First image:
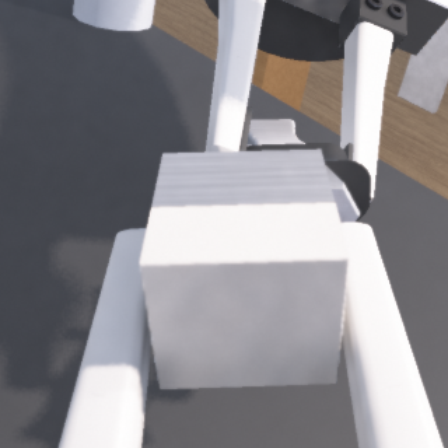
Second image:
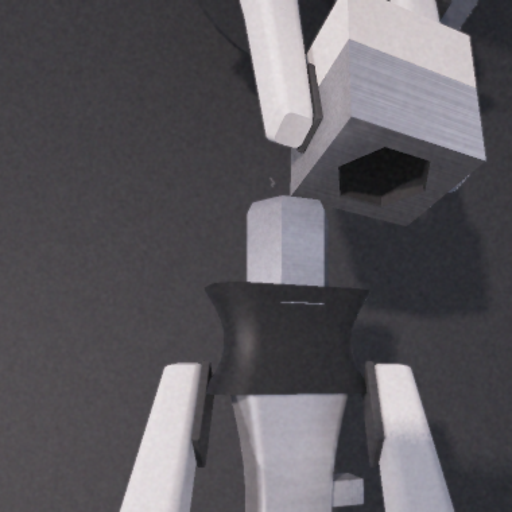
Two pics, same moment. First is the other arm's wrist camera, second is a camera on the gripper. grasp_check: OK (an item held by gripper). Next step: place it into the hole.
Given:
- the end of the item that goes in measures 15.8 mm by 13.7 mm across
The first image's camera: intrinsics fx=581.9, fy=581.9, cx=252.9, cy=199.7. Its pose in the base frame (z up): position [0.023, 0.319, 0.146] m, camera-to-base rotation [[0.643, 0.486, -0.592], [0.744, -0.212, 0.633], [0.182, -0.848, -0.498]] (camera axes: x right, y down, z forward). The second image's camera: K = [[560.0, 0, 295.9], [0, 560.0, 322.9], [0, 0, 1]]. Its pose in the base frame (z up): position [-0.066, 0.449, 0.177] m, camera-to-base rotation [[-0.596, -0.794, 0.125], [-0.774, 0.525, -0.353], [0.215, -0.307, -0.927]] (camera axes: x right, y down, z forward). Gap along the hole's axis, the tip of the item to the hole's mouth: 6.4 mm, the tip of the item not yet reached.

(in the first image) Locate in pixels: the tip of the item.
(325, 218)
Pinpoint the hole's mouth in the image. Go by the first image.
(243, 210)
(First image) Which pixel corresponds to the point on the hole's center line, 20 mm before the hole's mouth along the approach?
(242, 157)
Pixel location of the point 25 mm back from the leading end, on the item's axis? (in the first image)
(298, 183)
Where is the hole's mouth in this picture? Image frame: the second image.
(383, 179)
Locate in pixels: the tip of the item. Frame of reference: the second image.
(289, 206)
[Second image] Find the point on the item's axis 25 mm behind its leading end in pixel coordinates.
(288, 342)
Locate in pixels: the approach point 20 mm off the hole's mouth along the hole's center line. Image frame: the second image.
(388, 275)
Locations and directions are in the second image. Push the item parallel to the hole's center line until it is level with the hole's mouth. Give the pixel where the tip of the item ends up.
(289, 177)
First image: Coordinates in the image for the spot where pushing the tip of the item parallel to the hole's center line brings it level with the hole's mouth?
(329, 237)
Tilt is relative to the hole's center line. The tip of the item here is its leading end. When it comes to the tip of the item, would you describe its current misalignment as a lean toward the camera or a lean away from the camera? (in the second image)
Toward
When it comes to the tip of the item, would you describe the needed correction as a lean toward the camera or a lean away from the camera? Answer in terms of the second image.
Away
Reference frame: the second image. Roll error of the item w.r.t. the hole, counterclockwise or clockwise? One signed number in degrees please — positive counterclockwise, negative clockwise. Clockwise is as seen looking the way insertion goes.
2
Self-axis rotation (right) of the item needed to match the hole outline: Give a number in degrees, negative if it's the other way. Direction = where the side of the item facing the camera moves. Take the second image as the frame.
2
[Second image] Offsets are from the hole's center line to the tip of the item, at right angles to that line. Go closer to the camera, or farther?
Farther.
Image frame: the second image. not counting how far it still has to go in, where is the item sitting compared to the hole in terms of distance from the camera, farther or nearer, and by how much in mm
nearer, 2 mm
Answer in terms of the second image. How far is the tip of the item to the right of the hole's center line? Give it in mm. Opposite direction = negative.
-18
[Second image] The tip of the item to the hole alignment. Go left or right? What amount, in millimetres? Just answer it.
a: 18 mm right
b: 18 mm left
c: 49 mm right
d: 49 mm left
a
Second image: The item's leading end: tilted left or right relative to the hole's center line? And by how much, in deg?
Right, 1°
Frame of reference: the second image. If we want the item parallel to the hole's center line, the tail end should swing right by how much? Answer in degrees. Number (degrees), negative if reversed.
1
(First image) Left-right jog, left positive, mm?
15 mm
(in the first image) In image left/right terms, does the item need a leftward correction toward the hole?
Yes
